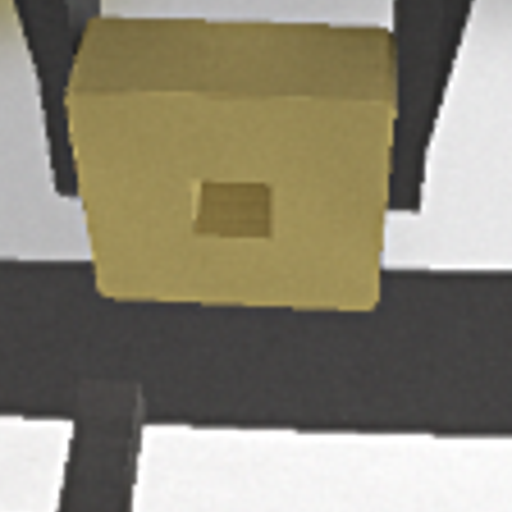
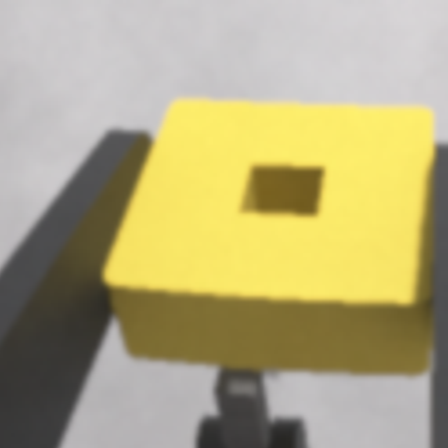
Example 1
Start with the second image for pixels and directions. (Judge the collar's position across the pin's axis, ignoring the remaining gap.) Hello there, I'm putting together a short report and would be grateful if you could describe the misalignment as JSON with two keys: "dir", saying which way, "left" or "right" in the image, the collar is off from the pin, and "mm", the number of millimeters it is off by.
{"dir": "right", "mm": 9}

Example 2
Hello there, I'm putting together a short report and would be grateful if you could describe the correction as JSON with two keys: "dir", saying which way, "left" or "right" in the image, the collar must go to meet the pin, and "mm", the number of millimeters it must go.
{"dir": "left", "mm": 9}

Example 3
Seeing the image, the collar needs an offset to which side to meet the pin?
The left

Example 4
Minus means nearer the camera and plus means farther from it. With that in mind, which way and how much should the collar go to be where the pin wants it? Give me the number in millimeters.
+4 mm
